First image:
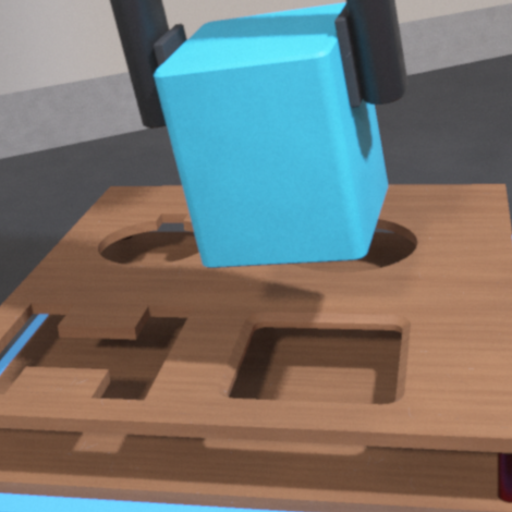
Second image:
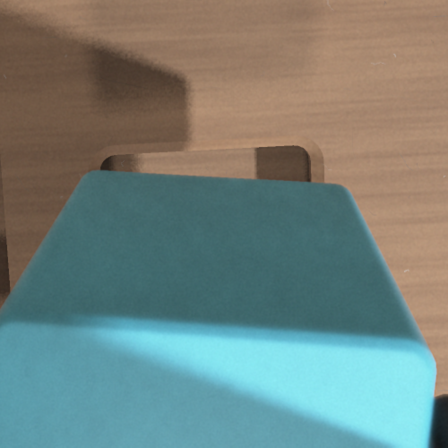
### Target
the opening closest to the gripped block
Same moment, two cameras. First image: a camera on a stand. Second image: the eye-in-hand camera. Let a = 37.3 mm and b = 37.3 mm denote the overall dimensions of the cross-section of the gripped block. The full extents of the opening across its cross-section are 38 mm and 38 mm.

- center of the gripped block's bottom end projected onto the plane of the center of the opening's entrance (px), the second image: (191, 243)
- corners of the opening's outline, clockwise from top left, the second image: (98, 157), (312, 145), (318, 351), (110, 362)
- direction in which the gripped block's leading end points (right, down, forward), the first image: [0.21, 0.90, 0.37]
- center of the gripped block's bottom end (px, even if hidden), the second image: (208, 302)
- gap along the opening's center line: 31.9 mm
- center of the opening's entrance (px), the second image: (209, 255)
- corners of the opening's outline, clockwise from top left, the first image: (254, 315), (403, 318), (394, 400), (223, 393)
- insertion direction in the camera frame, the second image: [0.00, -0.12, 0.99]
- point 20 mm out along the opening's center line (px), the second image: (222, 291)

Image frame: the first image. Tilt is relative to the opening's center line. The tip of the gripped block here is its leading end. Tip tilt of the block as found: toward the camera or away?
As found, the tip is tilted 4° away from the camera.

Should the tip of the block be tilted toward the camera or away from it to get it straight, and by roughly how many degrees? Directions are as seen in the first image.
Toward the camera, 4°

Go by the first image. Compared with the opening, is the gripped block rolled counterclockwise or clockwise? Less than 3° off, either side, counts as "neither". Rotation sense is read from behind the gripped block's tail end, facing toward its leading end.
clockwise

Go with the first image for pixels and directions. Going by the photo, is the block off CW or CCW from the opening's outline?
It's off 5° CW.
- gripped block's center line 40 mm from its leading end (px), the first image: (264, 61)

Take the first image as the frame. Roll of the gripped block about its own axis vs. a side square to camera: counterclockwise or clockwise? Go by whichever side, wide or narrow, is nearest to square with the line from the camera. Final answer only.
clockwise

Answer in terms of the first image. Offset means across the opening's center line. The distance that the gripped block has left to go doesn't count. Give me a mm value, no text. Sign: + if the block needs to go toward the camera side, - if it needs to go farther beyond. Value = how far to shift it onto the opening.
3.0

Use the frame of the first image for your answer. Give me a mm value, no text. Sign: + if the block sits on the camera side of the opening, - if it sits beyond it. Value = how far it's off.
-3.0
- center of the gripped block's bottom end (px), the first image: (299, 225)

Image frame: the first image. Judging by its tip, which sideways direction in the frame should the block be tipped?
Left

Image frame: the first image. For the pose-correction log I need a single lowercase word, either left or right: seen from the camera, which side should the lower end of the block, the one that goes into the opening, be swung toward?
left
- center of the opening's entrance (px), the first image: (318, 353)
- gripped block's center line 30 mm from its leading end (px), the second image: (202, 422)
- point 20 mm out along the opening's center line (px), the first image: (313, 277)
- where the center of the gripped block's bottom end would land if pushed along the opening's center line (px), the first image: (306, 348)

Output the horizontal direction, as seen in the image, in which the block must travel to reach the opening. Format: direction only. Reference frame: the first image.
right
